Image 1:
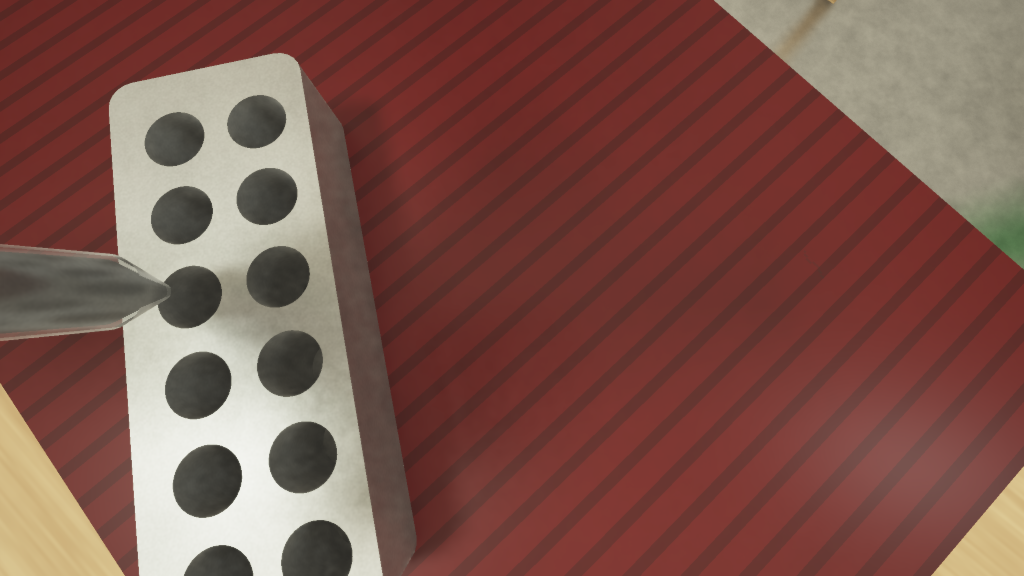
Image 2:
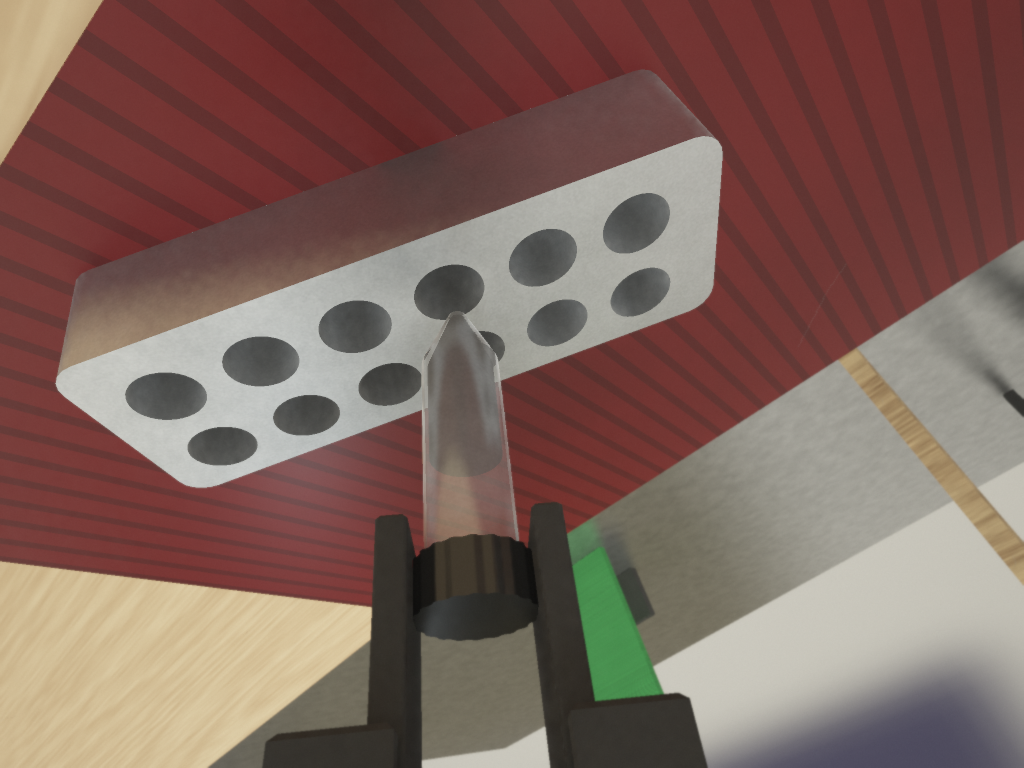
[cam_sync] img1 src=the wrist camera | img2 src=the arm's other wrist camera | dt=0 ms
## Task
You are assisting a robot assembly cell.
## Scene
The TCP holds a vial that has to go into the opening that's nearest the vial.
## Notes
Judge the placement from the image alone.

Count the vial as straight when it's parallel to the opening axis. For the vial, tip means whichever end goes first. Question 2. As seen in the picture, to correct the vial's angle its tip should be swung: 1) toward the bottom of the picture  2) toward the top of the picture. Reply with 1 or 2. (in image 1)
1

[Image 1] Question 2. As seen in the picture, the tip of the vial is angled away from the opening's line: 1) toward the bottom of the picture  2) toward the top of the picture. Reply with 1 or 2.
2
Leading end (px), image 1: (163, 291)
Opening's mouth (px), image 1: (189, 296)
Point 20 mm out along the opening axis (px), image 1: (120, 280)
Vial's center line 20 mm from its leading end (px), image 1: (77, 292)
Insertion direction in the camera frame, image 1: [0.00, 0.19, 0.98]
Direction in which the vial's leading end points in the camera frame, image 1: [0.01, 0.00, 1.00]
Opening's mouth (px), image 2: (449, 293)
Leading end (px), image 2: (457, 317)
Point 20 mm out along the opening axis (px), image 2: (470, 354)
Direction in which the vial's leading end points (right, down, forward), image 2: [-0.10, -0.77, 0.64]
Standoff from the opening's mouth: 8.4 mm
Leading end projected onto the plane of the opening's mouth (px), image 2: (448, 292)
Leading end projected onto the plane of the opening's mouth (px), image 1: (189, 297)
